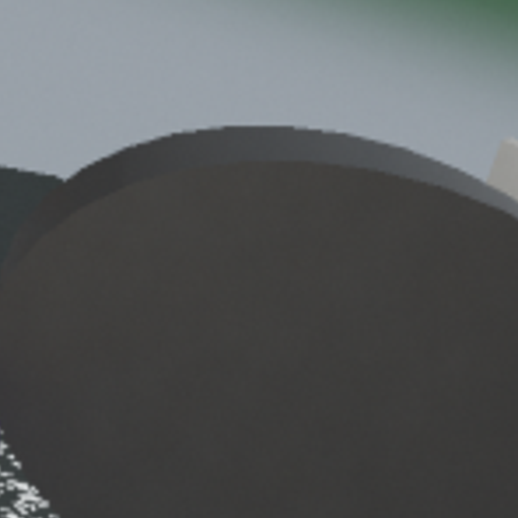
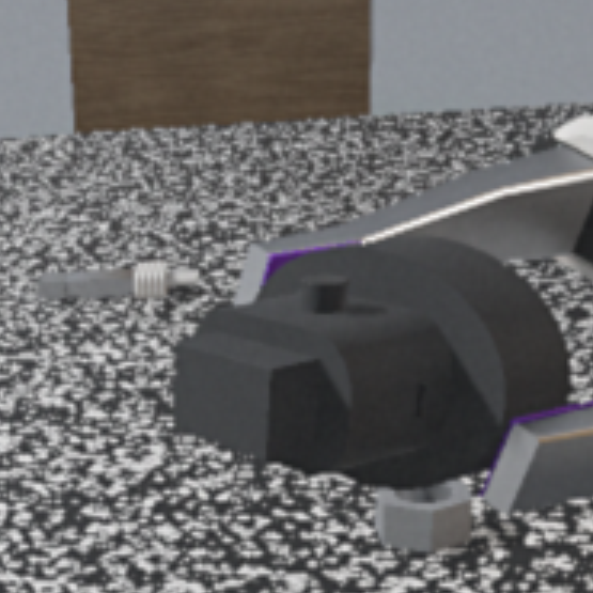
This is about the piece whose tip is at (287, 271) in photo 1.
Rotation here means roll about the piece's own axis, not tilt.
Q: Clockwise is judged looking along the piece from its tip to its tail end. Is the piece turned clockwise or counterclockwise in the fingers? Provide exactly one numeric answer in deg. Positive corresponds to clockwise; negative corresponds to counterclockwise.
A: -18
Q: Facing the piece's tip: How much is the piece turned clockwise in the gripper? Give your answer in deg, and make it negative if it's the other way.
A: -18
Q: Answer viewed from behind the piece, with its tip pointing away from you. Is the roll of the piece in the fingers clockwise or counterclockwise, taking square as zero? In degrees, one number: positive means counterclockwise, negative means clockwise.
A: -18
